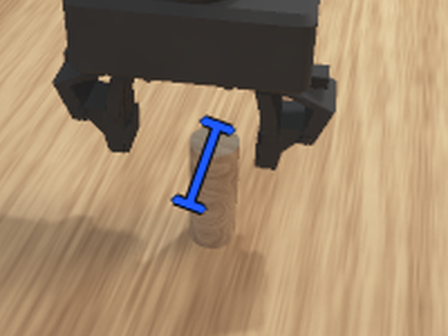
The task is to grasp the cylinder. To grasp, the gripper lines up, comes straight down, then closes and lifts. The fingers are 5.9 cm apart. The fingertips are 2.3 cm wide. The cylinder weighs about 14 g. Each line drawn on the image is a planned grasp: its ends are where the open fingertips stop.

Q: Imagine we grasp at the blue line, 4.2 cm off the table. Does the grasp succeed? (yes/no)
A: yes
